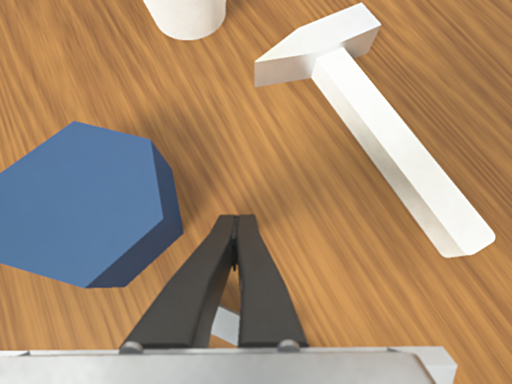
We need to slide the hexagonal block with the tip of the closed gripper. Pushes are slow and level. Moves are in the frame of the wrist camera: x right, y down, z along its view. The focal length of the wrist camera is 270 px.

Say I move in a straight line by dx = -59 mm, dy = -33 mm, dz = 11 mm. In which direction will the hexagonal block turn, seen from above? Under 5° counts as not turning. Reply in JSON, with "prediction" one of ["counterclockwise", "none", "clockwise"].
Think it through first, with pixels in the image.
The push goes from (237, 228) to (143, 172).
In the image, it goes mostly left.
The center of mass is at (100, 206). Projected to the push's height, it's at (106, 209).
The push's line passes above the center of mass.
Pushing left, above the center of mass, turns it counterclockwise.
Answer: {"prediction": "counterclockwise"}
